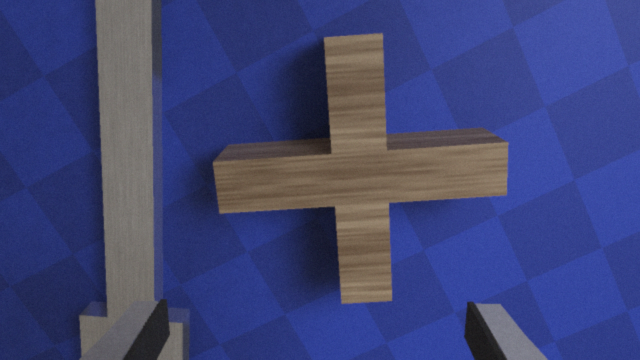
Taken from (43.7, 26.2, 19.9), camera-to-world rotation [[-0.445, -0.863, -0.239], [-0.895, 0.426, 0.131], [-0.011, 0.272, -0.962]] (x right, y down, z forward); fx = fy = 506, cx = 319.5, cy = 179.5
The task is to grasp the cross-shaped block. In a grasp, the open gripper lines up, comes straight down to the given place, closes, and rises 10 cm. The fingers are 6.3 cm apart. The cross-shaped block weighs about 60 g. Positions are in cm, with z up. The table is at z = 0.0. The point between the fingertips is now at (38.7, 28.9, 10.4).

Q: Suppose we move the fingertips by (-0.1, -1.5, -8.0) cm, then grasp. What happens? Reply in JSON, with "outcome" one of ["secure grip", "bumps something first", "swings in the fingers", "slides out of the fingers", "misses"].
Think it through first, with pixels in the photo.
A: Open fingertips: (272, 184) and (447, 185)
Their height above the table: 2.4 cm
Way in: a finger hits the cross-shaped block at (268, 199).
Answer: {"outcome": "bumps something first"}

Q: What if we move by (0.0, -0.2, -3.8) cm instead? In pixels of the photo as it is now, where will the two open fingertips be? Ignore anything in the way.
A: (215, 243) and (436, 245)
